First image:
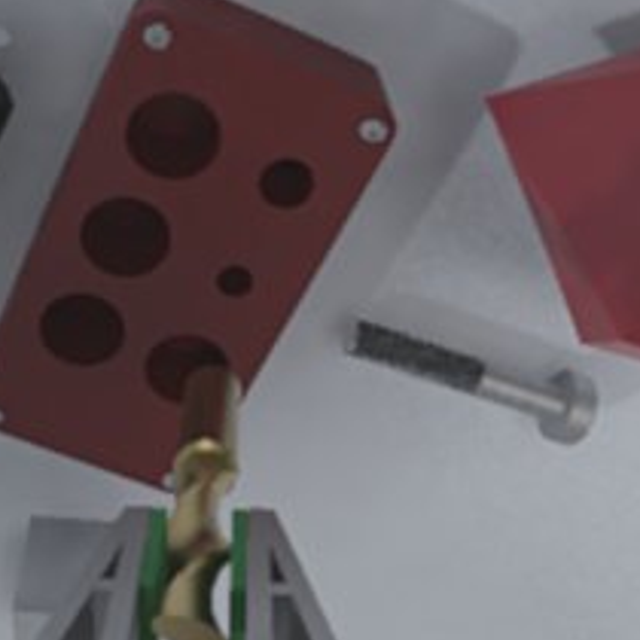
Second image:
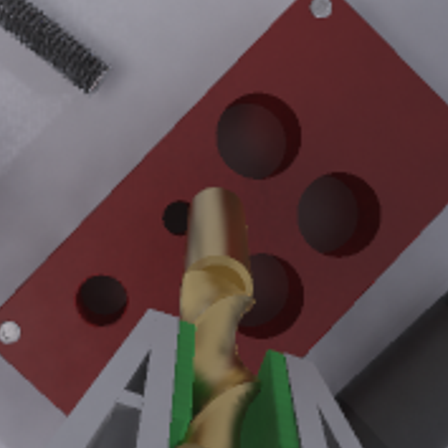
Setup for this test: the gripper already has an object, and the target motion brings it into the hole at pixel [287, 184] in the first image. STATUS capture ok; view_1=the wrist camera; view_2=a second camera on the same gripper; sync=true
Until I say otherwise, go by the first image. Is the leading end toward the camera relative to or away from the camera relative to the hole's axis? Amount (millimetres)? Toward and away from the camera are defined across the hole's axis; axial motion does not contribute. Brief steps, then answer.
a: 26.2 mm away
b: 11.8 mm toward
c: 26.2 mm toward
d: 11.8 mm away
Leading end at (212, 389), hole at (287, 184)
Gap along the axis ≈ 37.3 mm
Pushed straight in, it lands at (214, 293)
Its miss has a component of 106.8 px away from the camera
Scale that way ≈ 4.08 px/mm
Offset = 106.8 / 4.08 = 26.2 mm
Answer: a

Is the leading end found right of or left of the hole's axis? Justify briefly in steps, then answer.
Leading end at (212, 389), hole at (287, 184)
Gap along the axis ≈ 37.3 mm
Pushed straight in, it lands at (214, 293)
Its miss has a component of 76.7 px left
Scale that way ≈ 4.63 px/mm
Offset = 76.7 / 4.63 = 16.6 mm
Answer: left

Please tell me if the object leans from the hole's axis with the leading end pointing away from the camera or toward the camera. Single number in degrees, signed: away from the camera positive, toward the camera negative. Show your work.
If it were straight, the object would be seen about 35° from end-on
It's seen about 19° from end-on
Its rear end leans 35 - 19 = 16° toward the camera, so its leading end points away from the camera
Answer: 16
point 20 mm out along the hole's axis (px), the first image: (291, 227)
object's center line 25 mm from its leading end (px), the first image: (209, 435)
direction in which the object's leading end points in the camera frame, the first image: [0.09, -0.38, 0.92]
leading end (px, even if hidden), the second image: (216, 213)
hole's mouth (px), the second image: (101, 300)
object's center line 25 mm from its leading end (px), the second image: (216, 254)
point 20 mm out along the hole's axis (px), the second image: (97, 310)
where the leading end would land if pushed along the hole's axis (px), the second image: (203, 211)

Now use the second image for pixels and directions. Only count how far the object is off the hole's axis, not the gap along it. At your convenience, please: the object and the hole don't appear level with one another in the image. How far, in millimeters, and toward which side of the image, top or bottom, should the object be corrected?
Toward the bottom, 20.3 mm

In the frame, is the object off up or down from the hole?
up
